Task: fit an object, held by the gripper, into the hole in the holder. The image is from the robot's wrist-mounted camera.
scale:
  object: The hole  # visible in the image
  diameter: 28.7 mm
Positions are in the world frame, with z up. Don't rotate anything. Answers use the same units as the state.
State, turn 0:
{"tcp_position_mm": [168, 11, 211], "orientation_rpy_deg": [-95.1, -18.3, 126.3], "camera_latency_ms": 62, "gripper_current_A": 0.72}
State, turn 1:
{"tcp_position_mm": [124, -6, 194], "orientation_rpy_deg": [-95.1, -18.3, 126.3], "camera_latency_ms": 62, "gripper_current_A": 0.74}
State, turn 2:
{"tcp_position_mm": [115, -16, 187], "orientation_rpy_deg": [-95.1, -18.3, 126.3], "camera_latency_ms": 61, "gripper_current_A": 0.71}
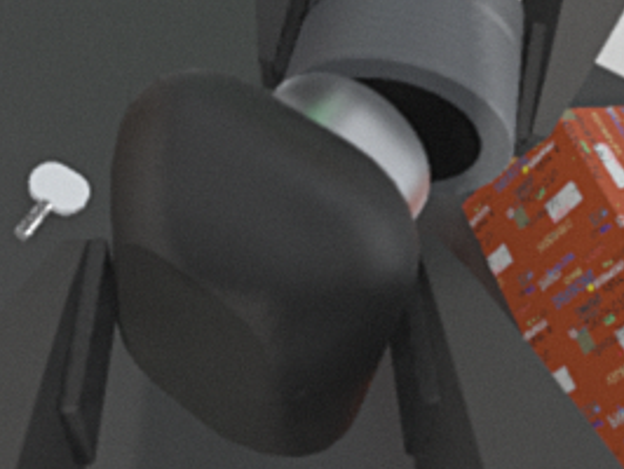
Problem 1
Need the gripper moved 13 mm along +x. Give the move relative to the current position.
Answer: [13, 0, 0]
